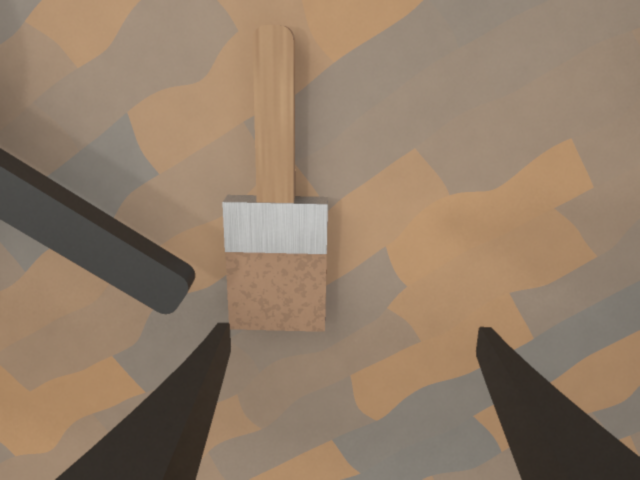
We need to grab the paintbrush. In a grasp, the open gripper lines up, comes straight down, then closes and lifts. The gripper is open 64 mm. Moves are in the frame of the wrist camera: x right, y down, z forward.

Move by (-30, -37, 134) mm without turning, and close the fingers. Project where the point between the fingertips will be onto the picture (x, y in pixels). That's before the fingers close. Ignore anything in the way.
(277, 216)

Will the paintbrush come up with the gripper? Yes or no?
Yes

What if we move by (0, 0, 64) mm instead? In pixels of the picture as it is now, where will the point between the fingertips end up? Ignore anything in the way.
(343, 306)

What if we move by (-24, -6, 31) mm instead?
(270, 301)

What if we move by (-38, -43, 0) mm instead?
(208, 171)

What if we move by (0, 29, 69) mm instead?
(342, 381)
